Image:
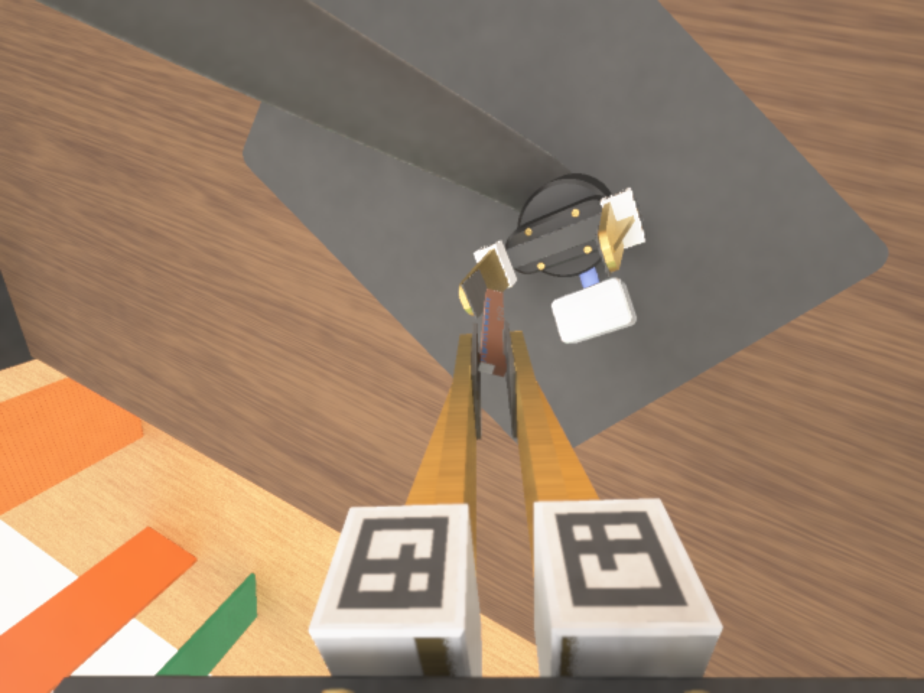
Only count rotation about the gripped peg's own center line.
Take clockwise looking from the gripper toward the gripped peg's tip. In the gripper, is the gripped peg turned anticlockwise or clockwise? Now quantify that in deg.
clockwise, 18.7°
